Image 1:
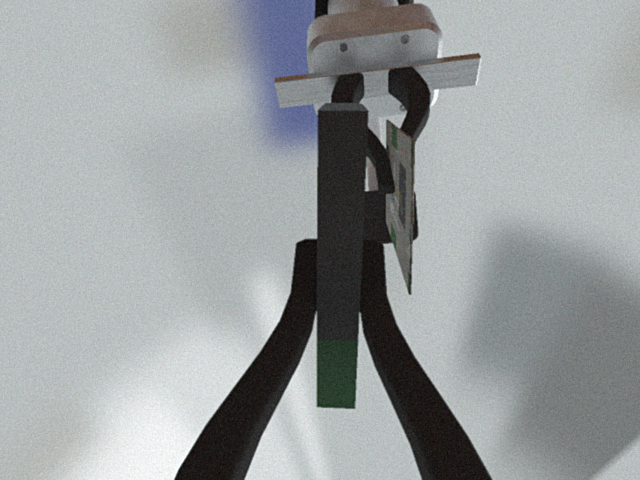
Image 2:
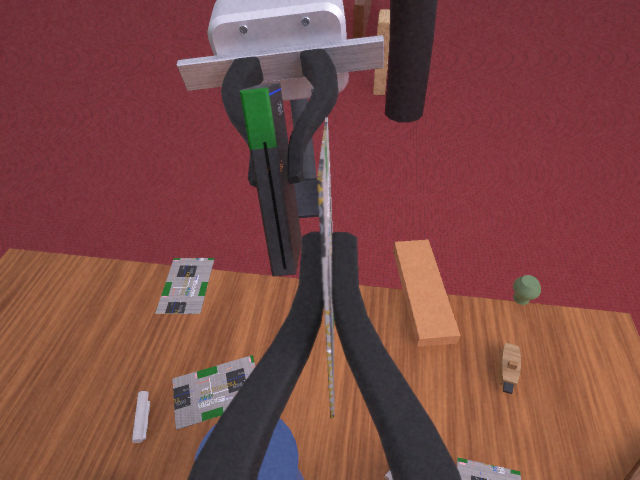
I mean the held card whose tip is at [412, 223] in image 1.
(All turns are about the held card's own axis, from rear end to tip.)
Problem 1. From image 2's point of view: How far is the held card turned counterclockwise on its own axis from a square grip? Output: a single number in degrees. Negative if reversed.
3
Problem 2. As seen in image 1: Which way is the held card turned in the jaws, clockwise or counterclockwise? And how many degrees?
clockwise, 3°
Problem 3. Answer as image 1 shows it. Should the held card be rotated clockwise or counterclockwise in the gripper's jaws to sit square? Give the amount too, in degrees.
counterclockwise, 3°
